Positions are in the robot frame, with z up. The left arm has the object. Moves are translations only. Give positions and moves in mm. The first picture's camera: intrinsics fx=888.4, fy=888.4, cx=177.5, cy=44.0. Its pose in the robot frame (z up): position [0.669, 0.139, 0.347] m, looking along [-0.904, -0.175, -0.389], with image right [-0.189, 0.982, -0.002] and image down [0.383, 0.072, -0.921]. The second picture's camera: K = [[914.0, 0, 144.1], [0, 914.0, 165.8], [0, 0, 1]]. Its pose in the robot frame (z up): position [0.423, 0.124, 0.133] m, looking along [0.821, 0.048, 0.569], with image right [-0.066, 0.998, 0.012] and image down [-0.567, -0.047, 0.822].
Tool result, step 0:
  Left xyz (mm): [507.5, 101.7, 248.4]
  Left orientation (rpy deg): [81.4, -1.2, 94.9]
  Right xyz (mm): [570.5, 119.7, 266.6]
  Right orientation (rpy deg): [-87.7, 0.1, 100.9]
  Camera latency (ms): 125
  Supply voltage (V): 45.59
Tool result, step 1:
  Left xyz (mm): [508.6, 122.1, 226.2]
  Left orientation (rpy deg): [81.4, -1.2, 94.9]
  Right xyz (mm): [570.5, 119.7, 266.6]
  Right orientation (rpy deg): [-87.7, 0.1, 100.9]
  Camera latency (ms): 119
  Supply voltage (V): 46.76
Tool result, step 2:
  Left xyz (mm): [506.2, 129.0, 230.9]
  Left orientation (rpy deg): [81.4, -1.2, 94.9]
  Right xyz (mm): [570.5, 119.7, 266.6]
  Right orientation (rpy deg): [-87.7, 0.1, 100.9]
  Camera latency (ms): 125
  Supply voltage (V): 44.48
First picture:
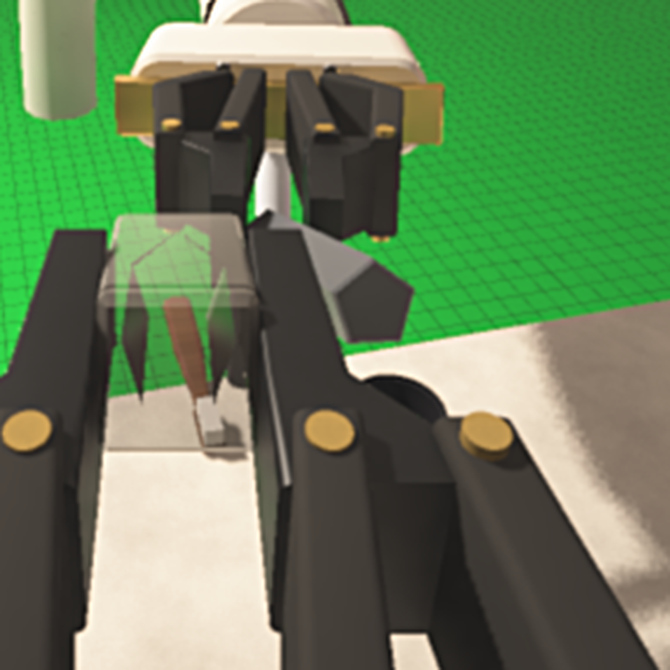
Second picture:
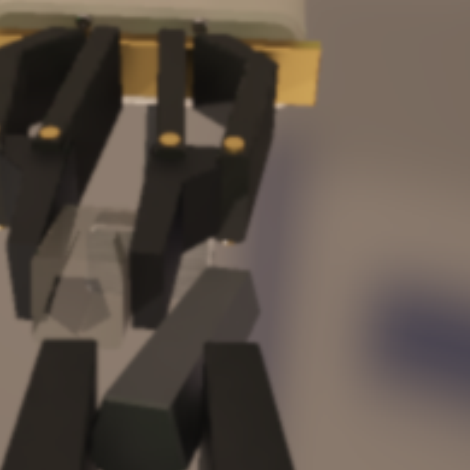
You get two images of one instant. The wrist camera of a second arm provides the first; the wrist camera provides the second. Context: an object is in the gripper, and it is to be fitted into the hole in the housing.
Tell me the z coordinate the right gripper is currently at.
266.6
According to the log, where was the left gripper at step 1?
[508.6, 122.1, 226.2]
